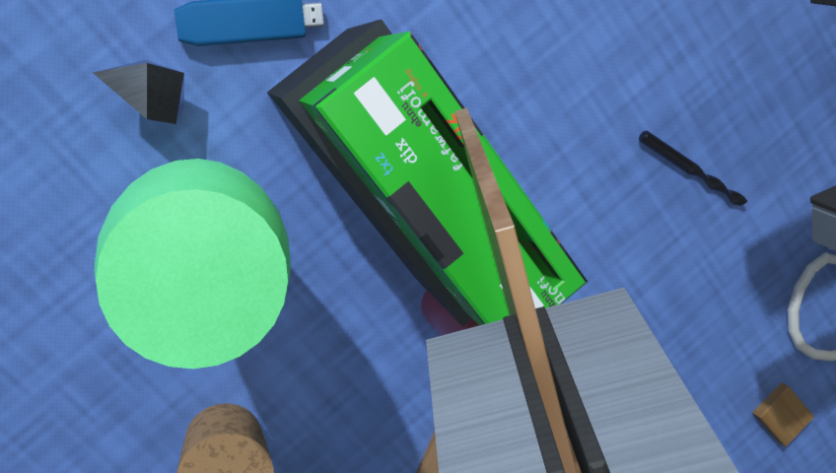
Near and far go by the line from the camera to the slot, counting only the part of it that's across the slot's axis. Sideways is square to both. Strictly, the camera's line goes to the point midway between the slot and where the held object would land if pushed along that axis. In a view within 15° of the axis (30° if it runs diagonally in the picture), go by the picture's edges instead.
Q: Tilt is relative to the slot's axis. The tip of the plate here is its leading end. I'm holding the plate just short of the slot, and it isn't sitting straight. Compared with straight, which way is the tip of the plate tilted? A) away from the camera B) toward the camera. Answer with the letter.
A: A

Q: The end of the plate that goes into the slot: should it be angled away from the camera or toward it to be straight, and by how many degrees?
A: Toward the camera, 6°

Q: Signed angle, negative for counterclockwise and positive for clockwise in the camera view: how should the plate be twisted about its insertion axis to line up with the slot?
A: -20°

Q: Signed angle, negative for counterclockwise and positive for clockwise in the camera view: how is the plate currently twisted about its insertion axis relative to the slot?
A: 20°

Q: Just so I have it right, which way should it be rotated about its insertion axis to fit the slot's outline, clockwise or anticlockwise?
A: Anticlockwise

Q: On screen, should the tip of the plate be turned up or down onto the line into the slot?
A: down

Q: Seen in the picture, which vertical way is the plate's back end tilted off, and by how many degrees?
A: Down, 15°

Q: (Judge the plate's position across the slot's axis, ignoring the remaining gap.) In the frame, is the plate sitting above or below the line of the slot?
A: Below

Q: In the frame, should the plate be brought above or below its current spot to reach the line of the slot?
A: Above

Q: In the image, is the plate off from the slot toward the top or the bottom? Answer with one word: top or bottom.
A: bottom

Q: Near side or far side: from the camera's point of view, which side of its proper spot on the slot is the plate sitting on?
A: Near side
